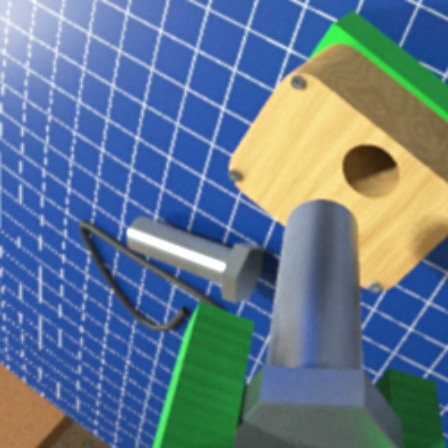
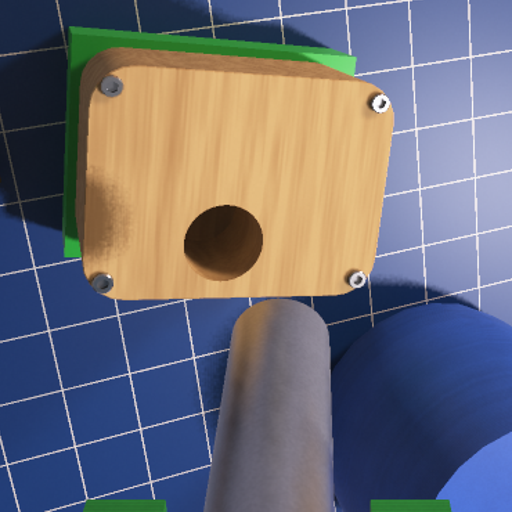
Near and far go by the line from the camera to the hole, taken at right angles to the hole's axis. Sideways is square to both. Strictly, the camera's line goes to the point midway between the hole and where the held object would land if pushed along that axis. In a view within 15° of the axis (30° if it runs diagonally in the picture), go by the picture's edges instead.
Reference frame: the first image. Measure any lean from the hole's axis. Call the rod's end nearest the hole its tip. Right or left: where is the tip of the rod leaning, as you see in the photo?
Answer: left
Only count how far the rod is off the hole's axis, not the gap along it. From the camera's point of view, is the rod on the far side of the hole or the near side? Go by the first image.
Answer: The near side
